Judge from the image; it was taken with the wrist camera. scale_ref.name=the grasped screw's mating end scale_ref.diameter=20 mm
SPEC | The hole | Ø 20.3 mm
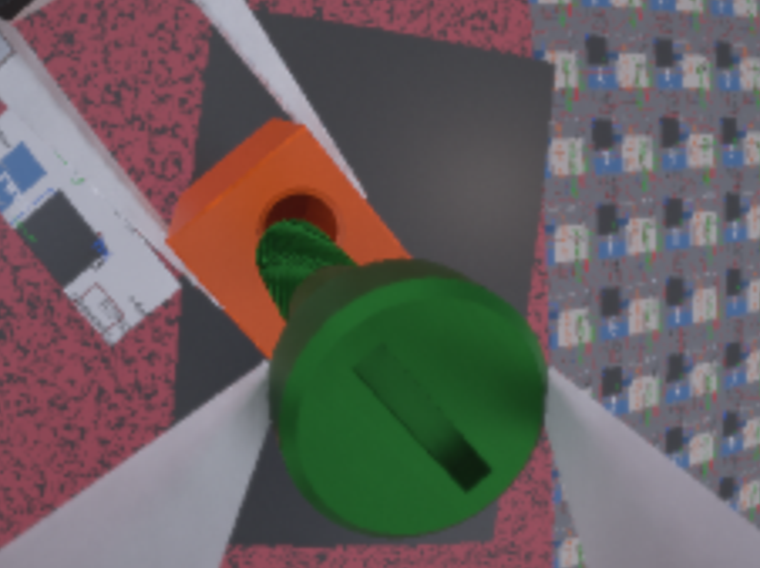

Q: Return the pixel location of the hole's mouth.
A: [301, 231]
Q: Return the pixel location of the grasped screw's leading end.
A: [291, 255]
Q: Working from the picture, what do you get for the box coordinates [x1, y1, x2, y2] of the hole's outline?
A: [263, 194, 338, 268]
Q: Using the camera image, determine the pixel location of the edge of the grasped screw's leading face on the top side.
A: [290, 220]
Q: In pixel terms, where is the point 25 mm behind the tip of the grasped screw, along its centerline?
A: [309, 277]
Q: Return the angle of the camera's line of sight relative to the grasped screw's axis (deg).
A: 15
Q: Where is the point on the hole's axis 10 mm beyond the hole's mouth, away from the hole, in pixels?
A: [305, 238]
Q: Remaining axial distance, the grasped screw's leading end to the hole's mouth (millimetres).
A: Unclear when looking along the axis: about 3 to 25 mm. A look from the side would help.
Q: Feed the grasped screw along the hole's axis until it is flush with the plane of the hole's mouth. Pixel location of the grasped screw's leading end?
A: [288, 250]
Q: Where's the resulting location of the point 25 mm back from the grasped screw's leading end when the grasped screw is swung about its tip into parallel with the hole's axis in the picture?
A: [302, 276]
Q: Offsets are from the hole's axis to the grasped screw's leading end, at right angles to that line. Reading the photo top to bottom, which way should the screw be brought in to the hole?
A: Toward the top
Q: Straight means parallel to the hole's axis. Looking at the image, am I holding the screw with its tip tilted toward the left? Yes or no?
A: Yes
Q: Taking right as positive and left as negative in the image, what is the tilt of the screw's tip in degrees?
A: -3°
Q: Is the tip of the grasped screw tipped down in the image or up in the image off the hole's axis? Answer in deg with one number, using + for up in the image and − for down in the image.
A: 1
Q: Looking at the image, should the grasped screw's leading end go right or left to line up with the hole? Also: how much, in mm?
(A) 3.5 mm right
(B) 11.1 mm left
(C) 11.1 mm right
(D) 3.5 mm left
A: A
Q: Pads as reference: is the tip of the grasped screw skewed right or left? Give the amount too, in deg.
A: 18 degrees left
